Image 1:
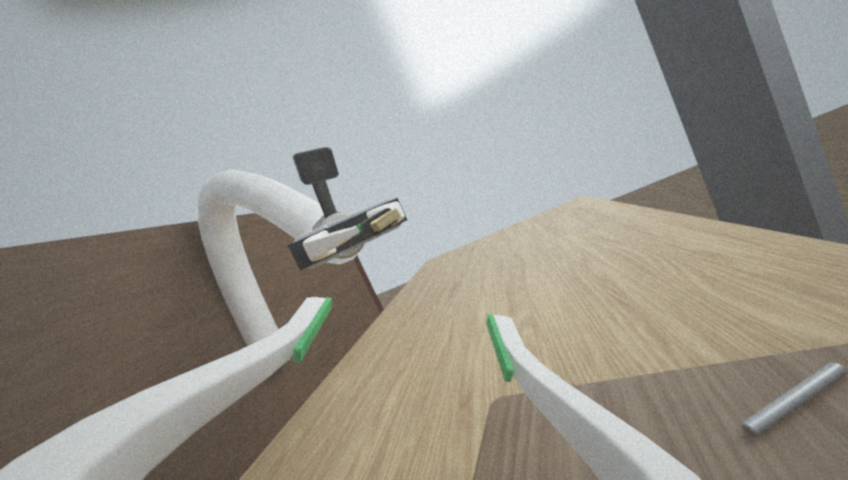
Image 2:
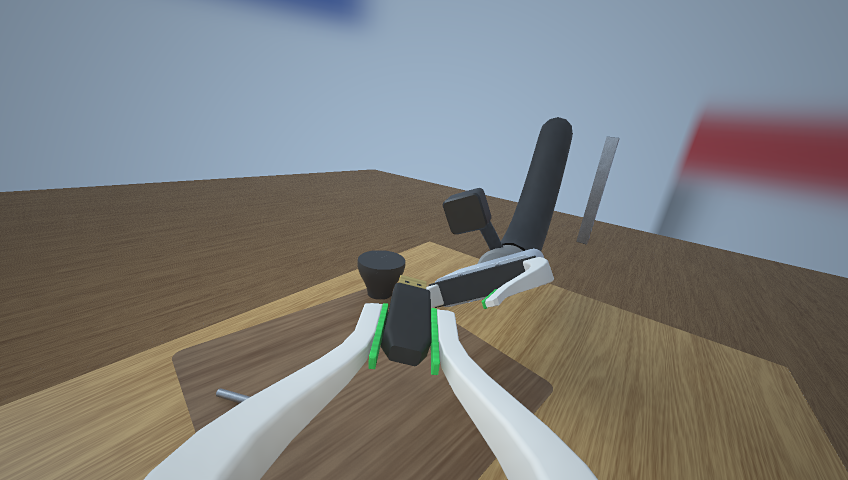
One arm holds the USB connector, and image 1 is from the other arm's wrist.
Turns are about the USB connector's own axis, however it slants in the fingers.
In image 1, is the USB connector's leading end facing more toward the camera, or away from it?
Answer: toward

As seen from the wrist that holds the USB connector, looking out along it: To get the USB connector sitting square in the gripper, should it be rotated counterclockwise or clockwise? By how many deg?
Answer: 9° counterclockwise

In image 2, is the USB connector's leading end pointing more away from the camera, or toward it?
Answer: away
